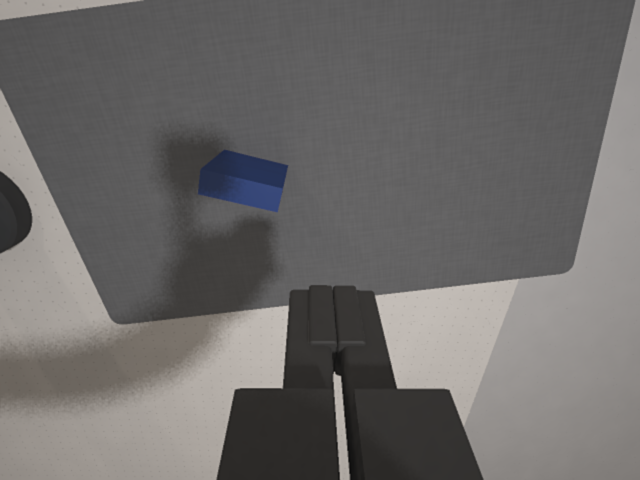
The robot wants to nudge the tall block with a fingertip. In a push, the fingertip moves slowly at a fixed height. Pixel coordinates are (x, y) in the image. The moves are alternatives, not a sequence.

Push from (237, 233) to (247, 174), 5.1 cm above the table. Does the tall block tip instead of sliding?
Yes

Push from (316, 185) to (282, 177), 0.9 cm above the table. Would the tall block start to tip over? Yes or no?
No

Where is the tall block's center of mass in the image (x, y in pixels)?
(248, 178)

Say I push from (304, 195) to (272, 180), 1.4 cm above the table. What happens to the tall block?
It slides along with almost no turn.
